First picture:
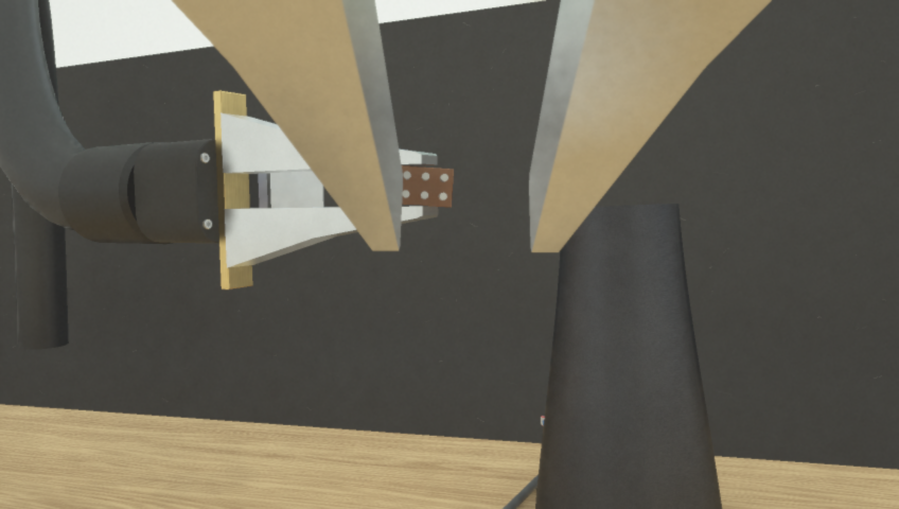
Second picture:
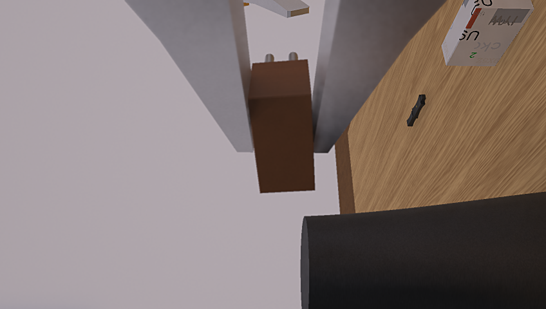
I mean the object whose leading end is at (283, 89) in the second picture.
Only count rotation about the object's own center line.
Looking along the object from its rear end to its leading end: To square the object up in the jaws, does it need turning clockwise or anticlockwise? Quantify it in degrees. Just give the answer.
5° clockwise
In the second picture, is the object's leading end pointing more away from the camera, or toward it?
away
